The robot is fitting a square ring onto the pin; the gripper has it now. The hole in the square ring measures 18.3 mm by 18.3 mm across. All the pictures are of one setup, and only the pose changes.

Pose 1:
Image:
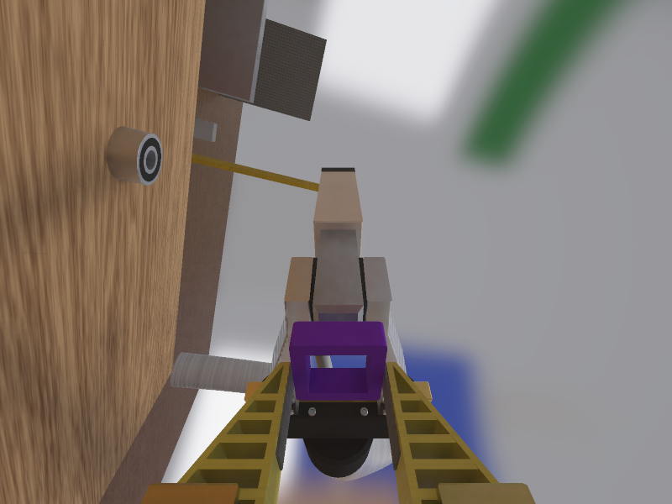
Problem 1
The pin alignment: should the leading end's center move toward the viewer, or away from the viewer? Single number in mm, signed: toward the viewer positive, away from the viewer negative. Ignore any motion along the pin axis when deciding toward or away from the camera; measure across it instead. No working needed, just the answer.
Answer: 0.0
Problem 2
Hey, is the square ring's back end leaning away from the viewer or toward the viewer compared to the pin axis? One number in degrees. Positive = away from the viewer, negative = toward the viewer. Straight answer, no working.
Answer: 0.0
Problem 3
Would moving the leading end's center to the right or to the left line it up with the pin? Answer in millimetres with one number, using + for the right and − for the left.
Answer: 0.0
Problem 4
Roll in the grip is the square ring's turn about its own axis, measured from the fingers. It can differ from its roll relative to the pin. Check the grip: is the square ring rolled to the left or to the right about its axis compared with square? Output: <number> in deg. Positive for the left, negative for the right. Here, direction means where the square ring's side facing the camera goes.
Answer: 0.0
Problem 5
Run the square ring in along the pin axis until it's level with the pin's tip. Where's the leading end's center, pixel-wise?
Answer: (338, 327)
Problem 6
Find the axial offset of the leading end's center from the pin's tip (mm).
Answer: 9.3 mm

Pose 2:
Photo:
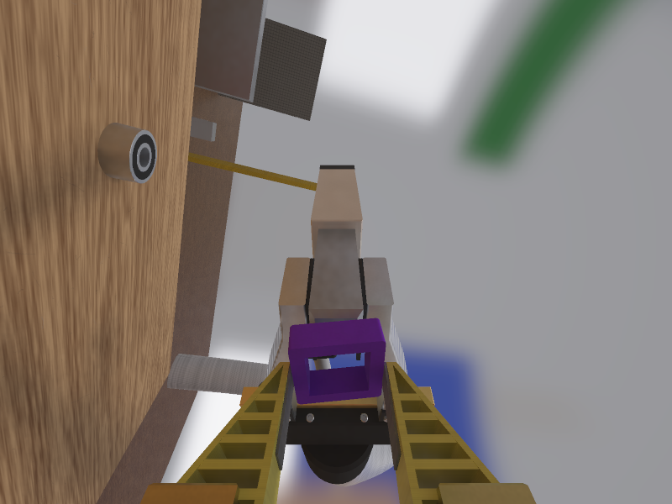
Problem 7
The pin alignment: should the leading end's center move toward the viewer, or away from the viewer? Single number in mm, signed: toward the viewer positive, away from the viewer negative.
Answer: 3.7
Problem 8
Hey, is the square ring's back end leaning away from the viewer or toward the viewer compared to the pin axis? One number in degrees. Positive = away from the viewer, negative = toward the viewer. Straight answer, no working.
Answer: -0.6
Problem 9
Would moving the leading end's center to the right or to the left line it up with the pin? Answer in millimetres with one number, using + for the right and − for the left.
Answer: -0.1
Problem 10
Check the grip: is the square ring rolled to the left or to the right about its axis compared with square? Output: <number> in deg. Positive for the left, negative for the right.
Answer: 1.6
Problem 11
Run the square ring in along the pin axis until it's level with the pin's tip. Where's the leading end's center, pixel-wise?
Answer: (336, 340)
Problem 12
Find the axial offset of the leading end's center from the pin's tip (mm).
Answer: 3.8 mm
